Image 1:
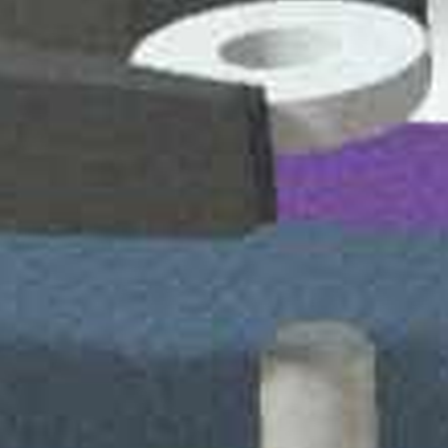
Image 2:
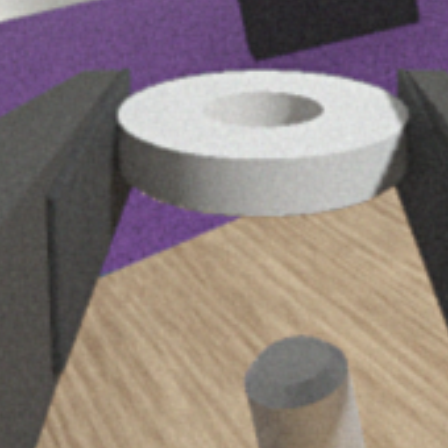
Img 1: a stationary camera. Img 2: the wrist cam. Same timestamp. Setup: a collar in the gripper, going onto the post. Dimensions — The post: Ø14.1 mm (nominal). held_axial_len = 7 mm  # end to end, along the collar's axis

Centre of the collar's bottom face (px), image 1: (284,98)
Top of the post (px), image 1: (316,333)
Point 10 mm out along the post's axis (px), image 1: (313,253)
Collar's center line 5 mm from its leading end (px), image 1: (280,59)
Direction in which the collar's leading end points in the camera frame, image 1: [0.06, 0.92, 0.38]
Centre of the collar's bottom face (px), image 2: (263,159)
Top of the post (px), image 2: (292,358)
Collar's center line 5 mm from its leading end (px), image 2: (263,120)
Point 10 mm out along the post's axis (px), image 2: (278,291)
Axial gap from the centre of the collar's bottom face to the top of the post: 29.3 mm
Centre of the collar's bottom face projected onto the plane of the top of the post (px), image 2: (308,366)
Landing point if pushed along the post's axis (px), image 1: (292,335)
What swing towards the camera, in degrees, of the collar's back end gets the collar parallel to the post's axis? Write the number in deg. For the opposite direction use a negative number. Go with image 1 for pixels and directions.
-12
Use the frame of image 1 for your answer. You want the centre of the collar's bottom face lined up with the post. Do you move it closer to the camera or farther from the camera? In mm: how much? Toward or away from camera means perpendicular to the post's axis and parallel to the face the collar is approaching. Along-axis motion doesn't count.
0.6 mm farther
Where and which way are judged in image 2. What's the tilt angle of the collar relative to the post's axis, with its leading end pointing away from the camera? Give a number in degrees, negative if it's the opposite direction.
-2
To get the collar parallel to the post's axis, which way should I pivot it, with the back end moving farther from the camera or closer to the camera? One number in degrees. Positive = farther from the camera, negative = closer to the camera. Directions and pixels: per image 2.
-2
